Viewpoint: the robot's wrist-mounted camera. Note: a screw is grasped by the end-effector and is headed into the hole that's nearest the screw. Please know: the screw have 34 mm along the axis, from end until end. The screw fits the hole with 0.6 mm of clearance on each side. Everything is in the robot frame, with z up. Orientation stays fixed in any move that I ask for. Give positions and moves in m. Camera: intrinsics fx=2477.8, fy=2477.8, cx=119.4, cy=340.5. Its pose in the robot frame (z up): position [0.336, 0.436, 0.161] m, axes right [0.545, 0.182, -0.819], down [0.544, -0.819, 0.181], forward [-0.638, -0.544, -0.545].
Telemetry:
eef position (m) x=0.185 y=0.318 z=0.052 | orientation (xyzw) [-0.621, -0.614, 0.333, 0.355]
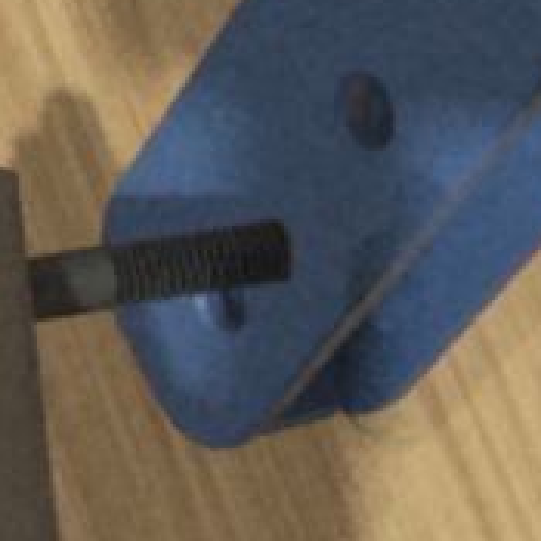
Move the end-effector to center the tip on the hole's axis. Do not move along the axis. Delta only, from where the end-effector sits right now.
x=-0.009 y=0.007 z=0.000

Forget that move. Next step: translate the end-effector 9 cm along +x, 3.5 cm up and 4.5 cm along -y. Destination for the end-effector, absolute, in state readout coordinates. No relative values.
x=0.275 y=0.273 z=0.087
